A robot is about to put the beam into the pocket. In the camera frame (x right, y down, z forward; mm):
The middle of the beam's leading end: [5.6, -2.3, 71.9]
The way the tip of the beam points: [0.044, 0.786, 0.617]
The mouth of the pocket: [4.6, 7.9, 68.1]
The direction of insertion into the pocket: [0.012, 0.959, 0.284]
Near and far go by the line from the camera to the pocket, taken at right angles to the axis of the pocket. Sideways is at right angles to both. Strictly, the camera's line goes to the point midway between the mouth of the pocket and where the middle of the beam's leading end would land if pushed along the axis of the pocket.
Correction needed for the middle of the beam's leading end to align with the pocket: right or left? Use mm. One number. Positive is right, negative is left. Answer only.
-0.6
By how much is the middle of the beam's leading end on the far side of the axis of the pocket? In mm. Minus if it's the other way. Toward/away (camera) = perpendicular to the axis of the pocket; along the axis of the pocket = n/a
6.6
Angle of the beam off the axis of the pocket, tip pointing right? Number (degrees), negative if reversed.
0
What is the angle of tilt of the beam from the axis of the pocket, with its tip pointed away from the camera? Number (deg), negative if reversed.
22
